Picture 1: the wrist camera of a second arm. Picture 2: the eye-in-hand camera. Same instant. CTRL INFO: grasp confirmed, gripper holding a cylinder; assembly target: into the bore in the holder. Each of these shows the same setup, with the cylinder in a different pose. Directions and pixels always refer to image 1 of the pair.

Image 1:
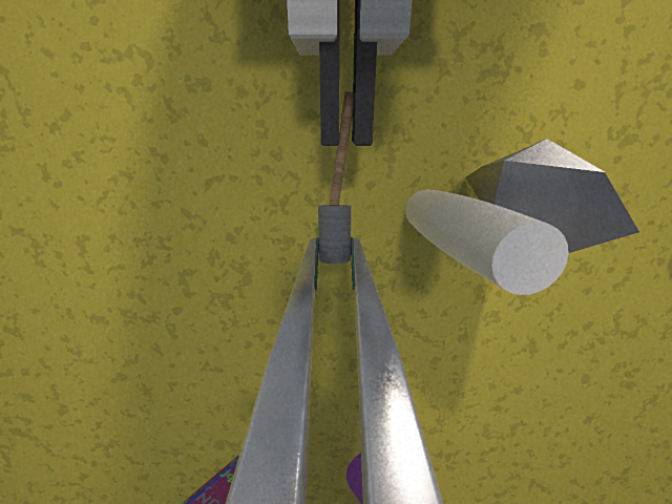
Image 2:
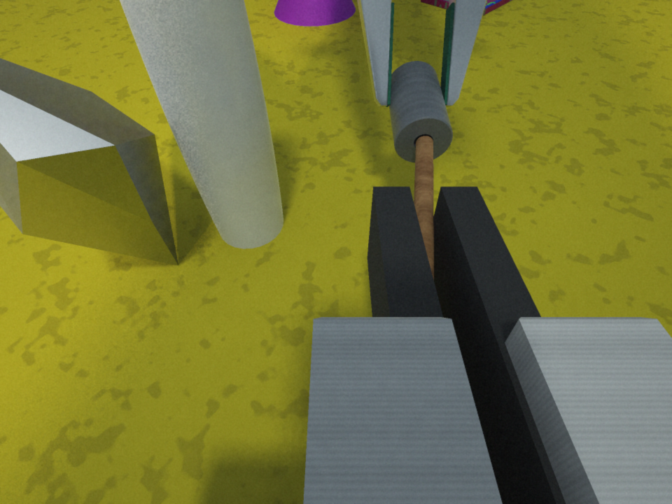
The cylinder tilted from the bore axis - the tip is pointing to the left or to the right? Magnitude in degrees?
8 deg left
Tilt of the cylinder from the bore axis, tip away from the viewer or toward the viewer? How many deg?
1 deg away
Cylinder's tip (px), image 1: (334, 204)
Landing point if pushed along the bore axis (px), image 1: (334, 205)
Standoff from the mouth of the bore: 0.5 mm

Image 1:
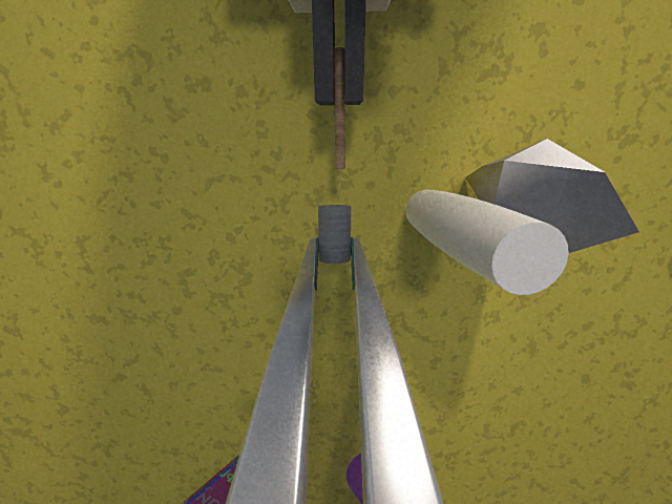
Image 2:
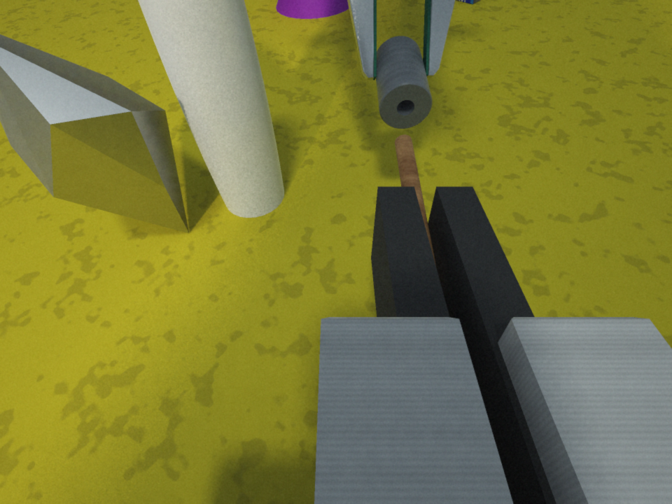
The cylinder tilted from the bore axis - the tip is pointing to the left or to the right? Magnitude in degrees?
1 deg right
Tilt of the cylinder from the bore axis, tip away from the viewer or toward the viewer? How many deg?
0 deg
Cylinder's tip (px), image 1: (340, 168)
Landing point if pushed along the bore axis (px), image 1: (340, 205)
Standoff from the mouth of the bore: 17.4 mm

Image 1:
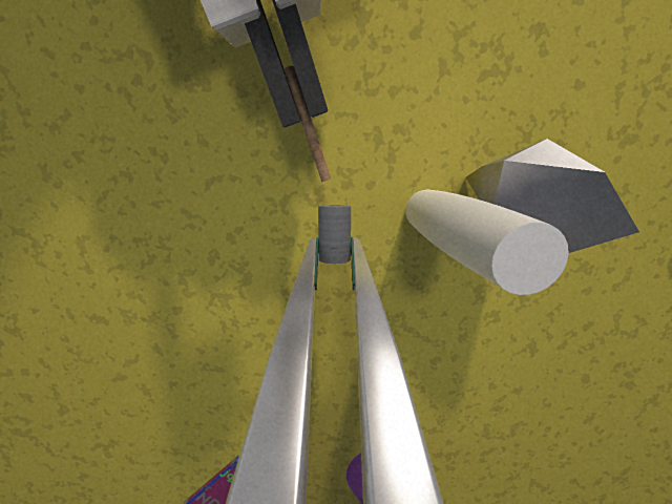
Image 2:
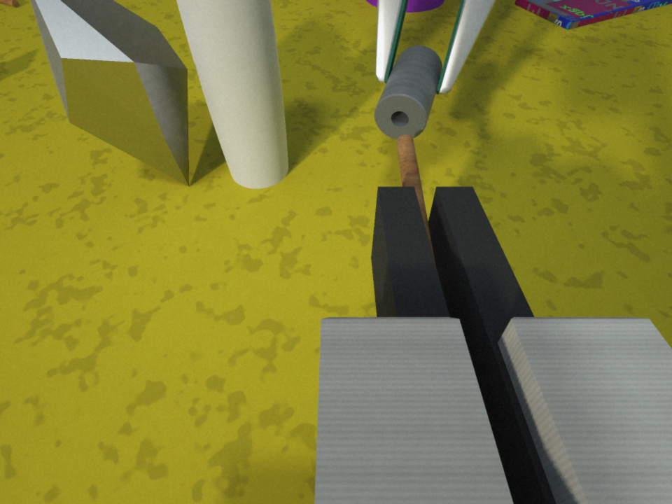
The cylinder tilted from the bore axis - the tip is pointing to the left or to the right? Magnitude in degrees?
19 deg right
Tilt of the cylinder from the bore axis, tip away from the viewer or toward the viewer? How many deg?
1 deg away
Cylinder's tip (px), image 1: (326, 180)
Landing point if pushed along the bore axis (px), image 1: (326, 205)
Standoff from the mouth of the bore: 11.9 mm

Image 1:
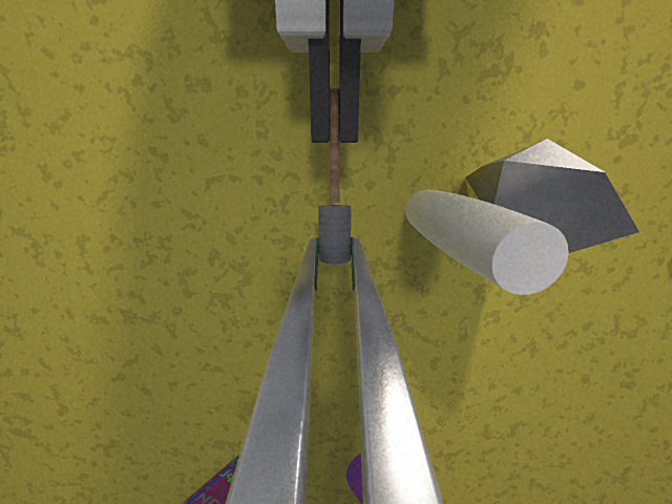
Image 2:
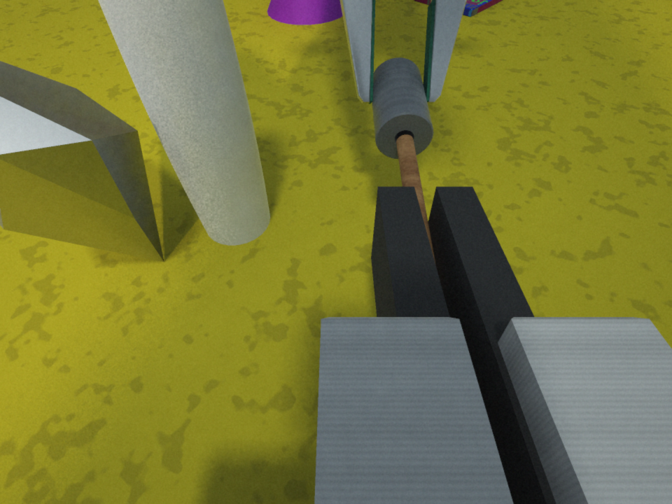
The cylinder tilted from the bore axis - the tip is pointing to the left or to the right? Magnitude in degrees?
0 deg
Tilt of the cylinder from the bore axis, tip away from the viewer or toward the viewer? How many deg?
0 deg
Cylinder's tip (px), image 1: (334, 202)
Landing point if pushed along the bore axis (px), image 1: (334, 205)
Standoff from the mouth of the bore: 1.5 mm
